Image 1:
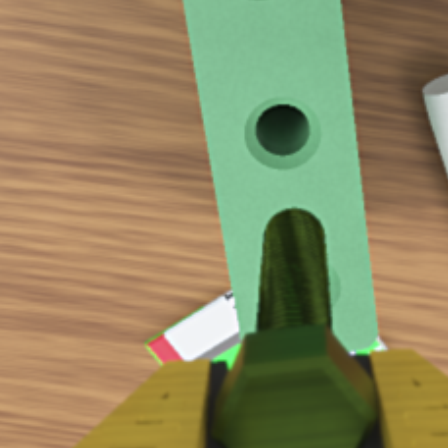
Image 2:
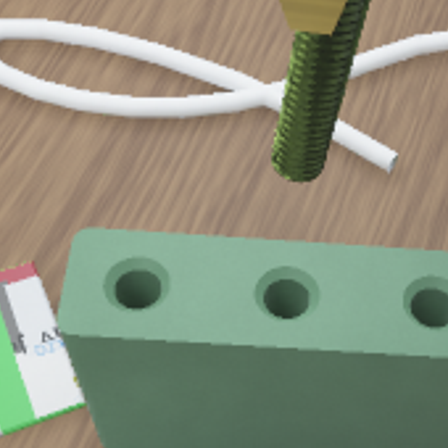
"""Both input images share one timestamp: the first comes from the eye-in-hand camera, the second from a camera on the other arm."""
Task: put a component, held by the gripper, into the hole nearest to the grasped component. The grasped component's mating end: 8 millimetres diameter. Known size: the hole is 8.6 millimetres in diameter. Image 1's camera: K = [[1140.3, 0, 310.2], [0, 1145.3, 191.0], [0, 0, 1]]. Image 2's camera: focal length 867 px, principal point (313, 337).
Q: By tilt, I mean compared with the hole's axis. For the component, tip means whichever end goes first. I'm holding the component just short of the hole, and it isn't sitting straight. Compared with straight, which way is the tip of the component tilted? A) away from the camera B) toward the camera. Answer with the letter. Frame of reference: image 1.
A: A
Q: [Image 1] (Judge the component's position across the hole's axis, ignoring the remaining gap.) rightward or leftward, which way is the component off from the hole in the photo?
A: rightward
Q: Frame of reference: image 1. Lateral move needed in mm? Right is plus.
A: -0.7 mm
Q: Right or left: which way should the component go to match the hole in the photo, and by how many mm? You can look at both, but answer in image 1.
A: Left, 0.7 mm
